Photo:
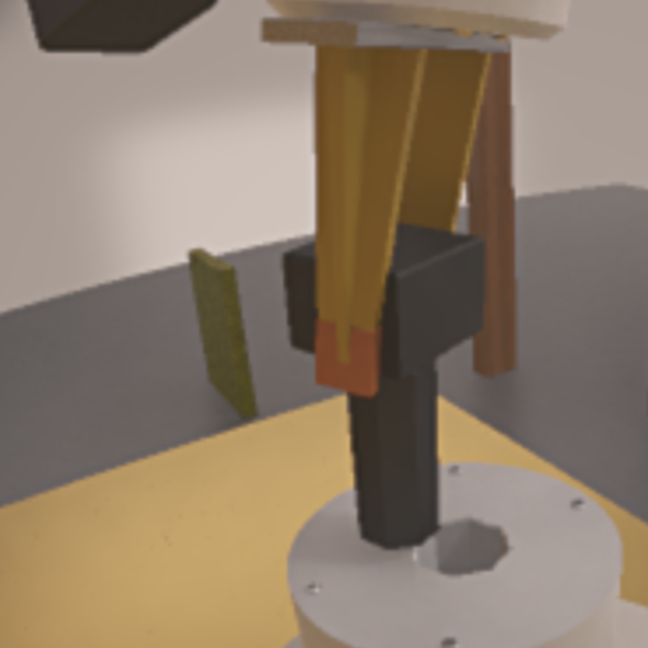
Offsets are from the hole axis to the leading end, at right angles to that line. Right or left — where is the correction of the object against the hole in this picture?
Right

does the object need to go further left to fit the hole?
no

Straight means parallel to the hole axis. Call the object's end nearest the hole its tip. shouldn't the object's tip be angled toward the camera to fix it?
yes

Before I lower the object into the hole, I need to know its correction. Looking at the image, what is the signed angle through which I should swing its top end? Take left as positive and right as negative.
2°

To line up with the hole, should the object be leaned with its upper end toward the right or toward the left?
Its upper end should be leaned toward the left.

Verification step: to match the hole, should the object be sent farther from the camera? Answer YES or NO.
NO

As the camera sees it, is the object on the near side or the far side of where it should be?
the far side

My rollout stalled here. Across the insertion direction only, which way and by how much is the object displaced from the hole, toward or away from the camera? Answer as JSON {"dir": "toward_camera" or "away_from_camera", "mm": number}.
{"dir": "away_from_camera", "mm": 5.1}
